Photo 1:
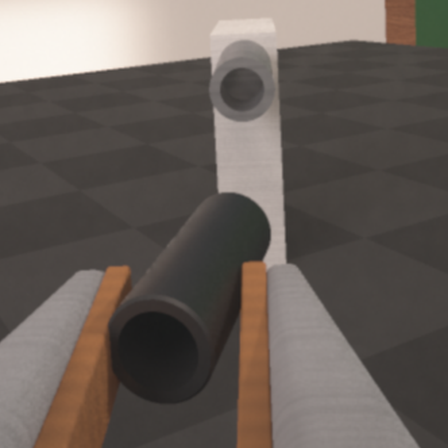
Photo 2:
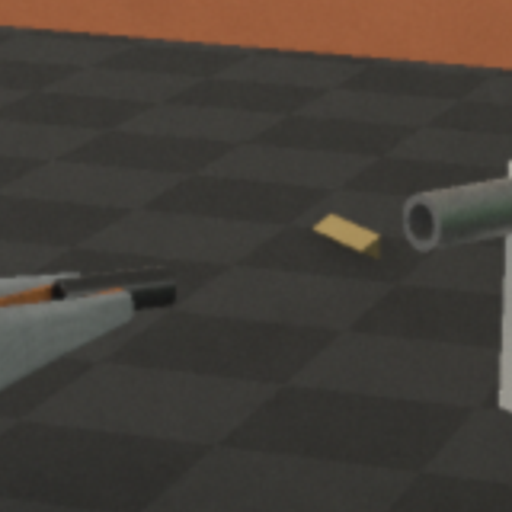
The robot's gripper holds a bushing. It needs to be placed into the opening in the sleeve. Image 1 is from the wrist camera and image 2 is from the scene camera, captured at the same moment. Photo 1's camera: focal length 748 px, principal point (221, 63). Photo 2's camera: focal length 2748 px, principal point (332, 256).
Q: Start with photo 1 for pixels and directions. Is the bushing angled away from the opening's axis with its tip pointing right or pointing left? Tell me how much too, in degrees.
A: Right, 11°

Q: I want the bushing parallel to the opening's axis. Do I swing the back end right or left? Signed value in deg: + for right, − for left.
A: 11

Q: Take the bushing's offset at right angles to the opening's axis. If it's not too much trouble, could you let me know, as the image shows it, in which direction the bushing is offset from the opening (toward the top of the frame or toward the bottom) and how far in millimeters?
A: Toward the bottom of the frame, 3.4 mm
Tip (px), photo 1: (231, 231)
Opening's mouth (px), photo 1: (242, 89)
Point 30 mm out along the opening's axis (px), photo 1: (239, 119)
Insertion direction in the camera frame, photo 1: [0.04, -0.13, 0.99]
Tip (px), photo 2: (167, 285)
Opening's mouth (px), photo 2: (421, 222)
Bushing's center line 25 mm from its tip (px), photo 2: (63, 298)
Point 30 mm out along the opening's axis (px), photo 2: (323, 241)
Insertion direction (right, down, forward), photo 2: [0.77, -0.15, 0.62]
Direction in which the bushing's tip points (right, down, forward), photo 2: [0.88, -0.11, 0.47]
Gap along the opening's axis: 74.6 mm
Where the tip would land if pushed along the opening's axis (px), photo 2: (420, 236)
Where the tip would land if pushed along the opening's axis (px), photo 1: (242, 105)
